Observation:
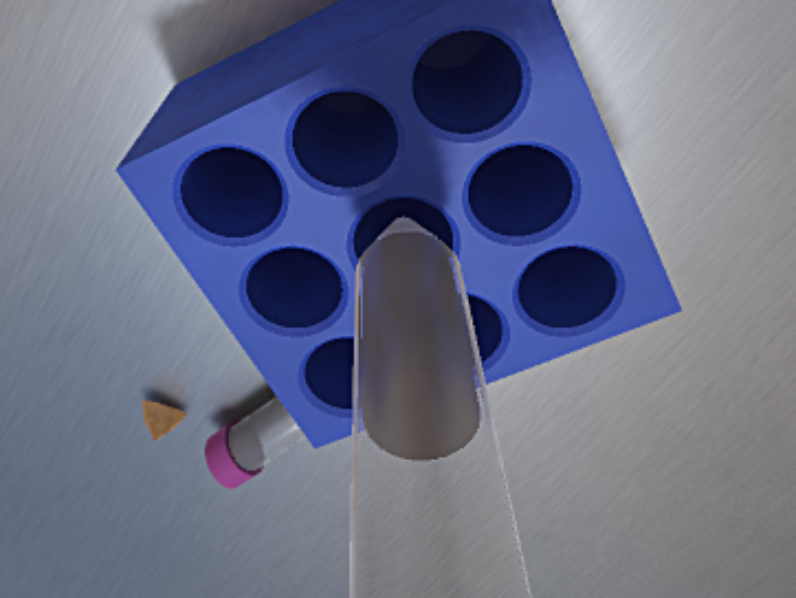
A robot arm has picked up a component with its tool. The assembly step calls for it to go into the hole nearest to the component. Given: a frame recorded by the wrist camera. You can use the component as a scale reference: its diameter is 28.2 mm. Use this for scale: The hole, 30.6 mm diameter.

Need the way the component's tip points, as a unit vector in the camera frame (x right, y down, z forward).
[0.02, -0.39, 0.92]
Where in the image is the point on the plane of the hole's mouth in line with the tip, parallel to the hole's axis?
(403, 225)
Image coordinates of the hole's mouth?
(403, 245)
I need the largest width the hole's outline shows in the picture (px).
101 px
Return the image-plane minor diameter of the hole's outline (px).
86 px
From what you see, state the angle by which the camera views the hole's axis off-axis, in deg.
33°
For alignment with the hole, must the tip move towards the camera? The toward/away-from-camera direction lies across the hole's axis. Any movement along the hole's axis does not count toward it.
no
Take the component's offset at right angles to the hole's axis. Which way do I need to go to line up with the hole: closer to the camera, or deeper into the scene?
Deeper into the scene.
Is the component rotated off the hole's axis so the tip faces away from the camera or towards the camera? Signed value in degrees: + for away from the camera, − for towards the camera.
0
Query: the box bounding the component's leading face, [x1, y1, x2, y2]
[391, 217, 415, 237]
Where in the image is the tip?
(403, 227)
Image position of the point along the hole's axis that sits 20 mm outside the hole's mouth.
(407, 285)
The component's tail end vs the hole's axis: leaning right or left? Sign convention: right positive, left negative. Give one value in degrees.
0
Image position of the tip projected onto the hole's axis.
(403, 247)
